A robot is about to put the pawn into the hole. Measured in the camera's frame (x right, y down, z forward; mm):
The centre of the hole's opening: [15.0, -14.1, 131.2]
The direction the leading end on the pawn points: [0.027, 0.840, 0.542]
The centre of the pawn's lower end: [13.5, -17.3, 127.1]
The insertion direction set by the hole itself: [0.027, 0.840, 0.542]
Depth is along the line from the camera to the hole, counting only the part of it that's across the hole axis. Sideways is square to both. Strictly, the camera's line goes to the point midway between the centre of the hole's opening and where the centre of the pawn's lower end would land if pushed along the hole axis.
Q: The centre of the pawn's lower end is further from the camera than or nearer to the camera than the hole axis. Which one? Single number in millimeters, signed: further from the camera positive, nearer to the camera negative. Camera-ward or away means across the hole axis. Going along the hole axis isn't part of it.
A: -1.8

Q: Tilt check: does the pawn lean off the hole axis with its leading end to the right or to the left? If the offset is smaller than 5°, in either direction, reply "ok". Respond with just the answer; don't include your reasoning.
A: ok

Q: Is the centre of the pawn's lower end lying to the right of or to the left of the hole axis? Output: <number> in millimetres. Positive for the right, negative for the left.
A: -1.1
